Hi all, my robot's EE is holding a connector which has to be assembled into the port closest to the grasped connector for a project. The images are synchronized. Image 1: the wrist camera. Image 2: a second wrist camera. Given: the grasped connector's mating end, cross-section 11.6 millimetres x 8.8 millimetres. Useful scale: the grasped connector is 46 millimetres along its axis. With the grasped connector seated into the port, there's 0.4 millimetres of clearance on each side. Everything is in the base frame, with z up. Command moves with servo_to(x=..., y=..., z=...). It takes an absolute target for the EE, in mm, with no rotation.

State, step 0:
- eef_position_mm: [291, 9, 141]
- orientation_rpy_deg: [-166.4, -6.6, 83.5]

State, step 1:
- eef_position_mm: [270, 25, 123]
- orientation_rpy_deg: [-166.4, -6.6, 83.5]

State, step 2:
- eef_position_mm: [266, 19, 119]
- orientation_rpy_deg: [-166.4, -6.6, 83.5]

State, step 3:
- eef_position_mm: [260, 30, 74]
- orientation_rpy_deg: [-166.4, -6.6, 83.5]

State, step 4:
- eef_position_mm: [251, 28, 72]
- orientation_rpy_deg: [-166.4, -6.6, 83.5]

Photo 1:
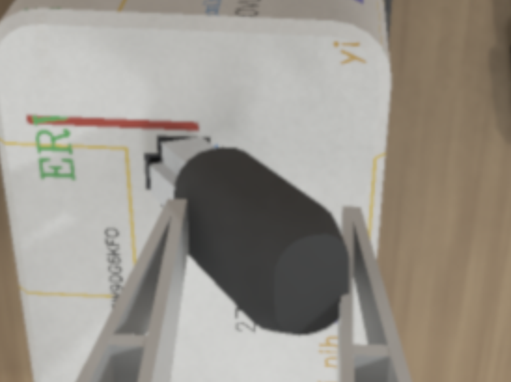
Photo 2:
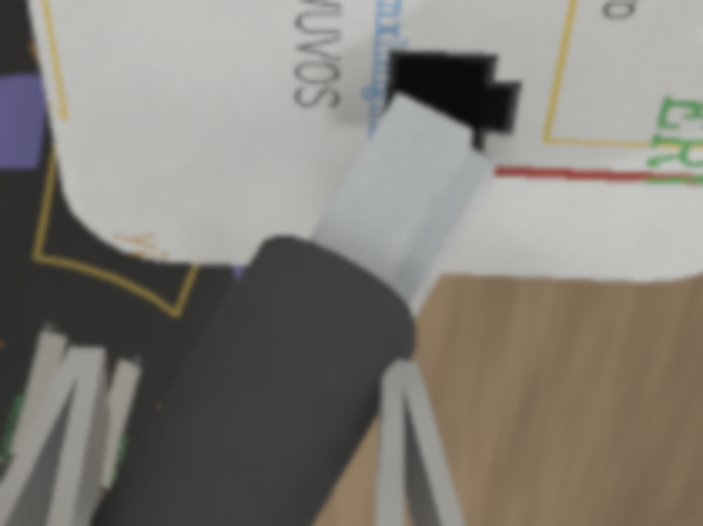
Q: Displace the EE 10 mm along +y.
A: servo_to(x=251, y=38, z=72)
